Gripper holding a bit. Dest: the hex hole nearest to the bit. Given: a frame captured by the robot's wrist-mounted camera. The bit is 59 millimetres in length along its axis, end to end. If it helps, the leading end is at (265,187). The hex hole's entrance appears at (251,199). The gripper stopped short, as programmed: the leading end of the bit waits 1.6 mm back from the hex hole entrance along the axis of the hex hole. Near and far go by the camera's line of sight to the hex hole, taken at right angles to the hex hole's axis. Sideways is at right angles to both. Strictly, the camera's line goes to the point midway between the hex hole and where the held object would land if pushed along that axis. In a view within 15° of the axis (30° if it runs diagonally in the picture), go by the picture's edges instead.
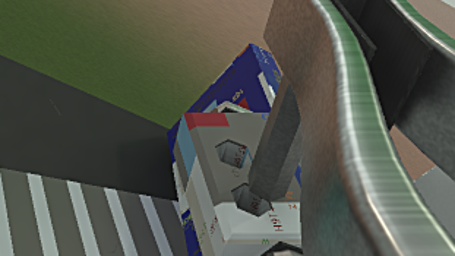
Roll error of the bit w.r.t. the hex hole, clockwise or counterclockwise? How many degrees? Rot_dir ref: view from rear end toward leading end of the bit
clockwise, 12 degrees
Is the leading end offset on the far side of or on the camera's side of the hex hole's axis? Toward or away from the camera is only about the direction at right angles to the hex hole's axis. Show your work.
Leading end at (265,187), hex hole at (251,199)
Gap along the axis ≈ 1.6 mm
Pushed straight in, it lands at (263,192)
Its miss has a component of 11.3 px away from the camera
Scale that way ≈ 3.3 px/mm
Offset = 11.3 / 3.3 = 3.4 mm
Answer: far side
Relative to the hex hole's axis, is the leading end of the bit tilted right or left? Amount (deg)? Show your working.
Leading end at (265,187)
20 mm back along its center line: (288,126)
If it were straight, that would be at (290,127)
The difference has a component of 1.8 px left
At about 5.37 px/mm, that's 1.8 / 5.37 = 0.3 mm
Its rear end leans asin(0.3 / 20) = 1° that way, so its leading end points right
Answer: right, 1 degree
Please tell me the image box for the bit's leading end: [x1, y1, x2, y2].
[249, 175, 281, 200]
